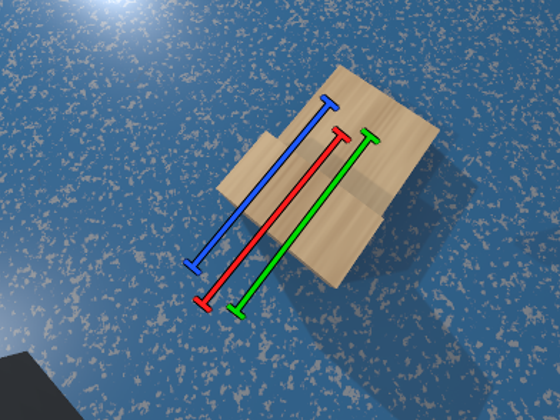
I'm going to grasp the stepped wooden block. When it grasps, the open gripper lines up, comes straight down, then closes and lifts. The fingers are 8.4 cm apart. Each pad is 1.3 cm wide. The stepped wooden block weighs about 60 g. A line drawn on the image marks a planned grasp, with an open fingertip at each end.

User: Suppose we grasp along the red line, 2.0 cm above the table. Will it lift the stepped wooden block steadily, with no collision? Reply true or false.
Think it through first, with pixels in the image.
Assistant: Open fingertips: (202, 304) and (341, 134)
Way in: clear.
The fingers overlap it by 1.6 cm from their tips.
Width at the pads: 2.8 cm
Once gripped, the pads press on it head-on.
Weight: about 60 g
Center of mass: (325, 179), 2.0 cm horizontally from the middle of where it's gripped
The pads can hold that.
Answer: true
